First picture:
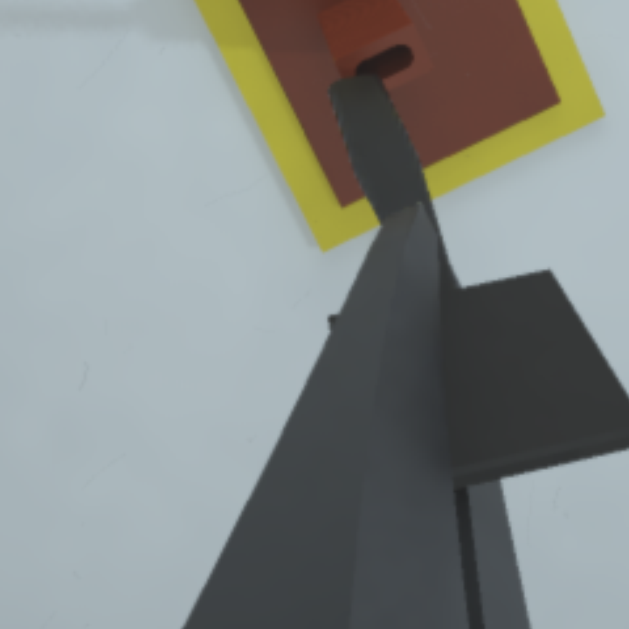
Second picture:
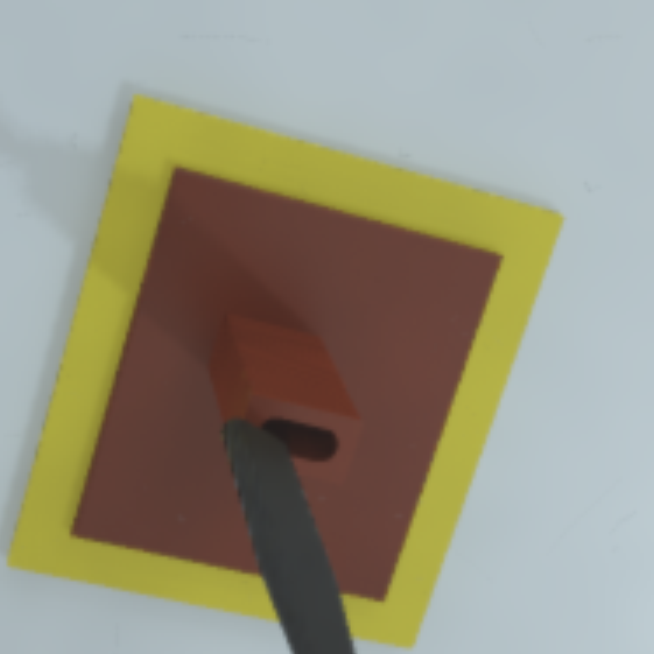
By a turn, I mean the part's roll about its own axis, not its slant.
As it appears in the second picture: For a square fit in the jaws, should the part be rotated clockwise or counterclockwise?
counterclockwise
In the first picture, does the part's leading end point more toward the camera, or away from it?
away
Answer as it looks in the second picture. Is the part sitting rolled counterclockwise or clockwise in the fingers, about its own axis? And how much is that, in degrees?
clockwise, 15.5 deg
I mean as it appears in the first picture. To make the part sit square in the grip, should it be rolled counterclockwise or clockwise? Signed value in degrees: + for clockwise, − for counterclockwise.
-15.5
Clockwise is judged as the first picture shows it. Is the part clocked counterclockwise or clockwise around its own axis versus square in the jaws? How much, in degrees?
clockwise, 15.5 deg
